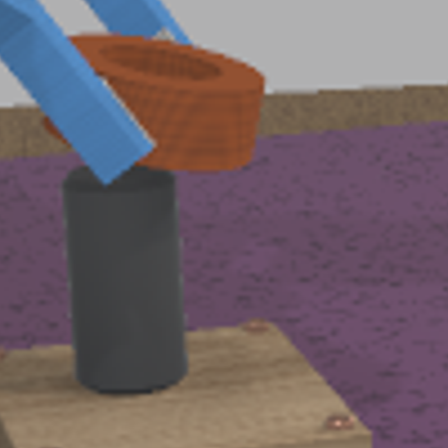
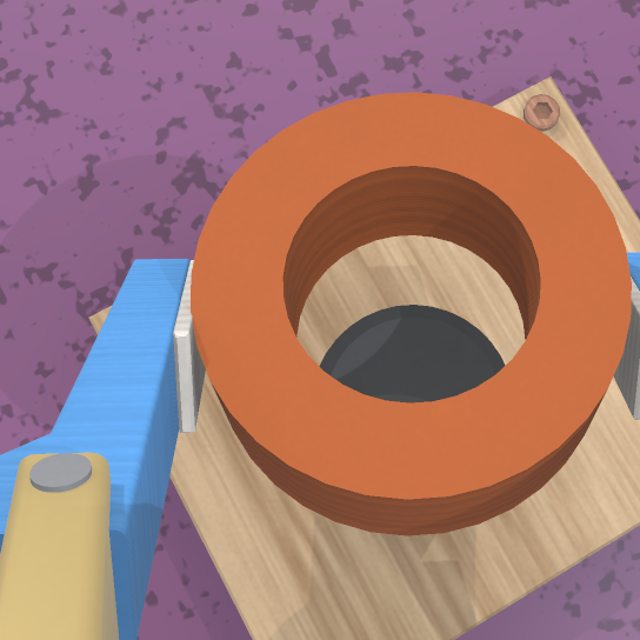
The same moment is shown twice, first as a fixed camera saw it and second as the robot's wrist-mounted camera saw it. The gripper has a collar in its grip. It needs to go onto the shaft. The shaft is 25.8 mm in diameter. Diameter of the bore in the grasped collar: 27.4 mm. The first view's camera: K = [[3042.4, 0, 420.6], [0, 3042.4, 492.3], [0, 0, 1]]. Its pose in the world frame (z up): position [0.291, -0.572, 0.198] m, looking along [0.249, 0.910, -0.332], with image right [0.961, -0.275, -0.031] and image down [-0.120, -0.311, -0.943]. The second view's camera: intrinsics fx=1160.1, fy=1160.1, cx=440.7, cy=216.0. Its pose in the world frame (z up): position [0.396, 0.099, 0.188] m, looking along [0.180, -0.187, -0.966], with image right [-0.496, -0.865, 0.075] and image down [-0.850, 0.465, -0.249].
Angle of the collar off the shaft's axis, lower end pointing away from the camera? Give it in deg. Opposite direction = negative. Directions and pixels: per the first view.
+2
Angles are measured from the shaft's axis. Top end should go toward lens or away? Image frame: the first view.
away
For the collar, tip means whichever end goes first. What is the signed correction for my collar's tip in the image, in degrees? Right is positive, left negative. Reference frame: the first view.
12°
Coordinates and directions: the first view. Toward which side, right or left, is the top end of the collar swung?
right
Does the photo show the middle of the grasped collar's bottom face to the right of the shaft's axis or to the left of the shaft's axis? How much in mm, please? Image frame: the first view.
7 mm right
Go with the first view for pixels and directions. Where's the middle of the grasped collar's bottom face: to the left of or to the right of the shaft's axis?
Right
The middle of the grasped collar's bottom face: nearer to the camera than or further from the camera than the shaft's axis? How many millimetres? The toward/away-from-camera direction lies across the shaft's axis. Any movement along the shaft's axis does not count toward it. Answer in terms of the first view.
2 mm nearer
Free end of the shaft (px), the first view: (118, 171)
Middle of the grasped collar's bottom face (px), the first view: (148, 140)
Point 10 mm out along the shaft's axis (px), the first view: (115, 127)
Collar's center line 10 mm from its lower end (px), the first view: (155, 97)
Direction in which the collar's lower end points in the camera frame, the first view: [-0.18, 0.92, 0.33]
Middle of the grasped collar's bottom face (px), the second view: (411, 338)
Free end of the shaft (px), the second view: (414, 404)
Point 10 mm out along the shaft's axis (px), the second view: (418, 396)
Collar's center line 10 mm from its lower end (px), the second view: (411, 306)
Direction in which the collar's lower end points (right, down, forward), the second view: [-0.03, 0.45, 0.89]
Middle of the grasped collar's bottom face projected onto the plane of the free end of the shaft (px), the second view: (408, 346)
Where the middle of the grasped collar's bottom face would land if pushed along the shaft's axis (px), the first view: (150, 171)
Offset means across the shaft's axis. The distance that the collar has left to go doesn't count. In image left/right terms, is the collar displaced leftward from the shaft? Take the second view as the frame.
Yes
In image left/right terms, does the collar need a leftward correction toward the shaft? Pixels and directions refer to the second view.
No
